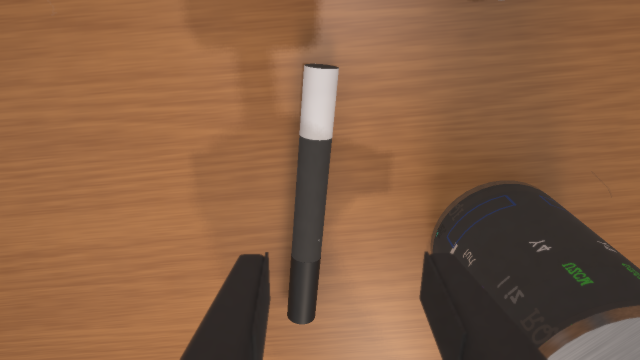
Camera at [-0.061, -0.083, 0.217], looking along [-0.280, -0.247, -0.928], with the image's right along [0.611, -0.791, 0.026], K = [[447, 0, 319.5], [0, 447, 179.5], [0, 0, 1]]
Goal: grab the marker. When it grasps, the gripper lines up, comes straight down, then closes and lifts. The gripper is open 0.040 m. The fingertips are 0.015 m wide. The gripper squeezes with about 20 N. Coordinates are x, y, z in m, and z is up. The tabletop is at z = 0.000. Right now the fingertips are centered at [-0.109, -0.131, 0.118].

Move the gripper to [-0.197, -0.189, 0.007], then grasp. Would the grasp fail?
No.

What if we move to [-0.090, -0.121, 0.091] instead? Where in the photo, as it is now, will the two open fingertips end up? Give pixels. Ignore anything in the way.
[285, 167] and [417, 167]

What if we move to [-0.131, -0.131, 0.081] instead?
[240, 259] and [353, 258]

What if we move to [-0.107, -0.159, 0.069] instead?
[343, 235] and [448, 235]

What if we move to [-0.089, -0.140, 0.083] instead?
[336, 187] and [457, 187]

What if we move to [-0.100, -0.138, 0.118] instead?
[309, 268] and [462, 267]

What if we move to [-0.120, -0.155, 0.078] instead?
[313, 268] and [422, 267]

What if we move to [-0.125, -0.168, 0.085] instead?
[336, 306] and [446, 305]
